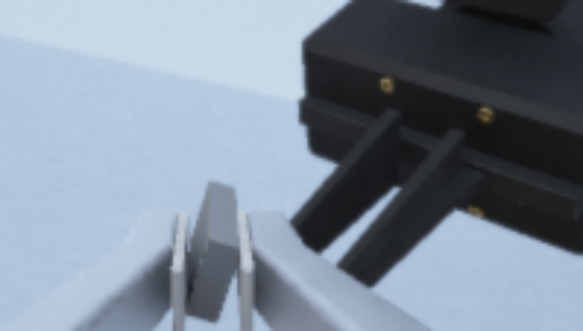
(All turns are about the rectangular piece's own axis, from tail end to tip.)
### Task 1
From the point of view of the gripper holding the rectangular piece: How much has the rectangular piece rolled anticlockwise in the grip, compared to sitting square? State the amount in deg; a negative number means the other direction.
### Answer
-17.2
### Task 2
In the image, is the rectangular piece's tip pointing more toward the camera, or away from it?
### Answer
away
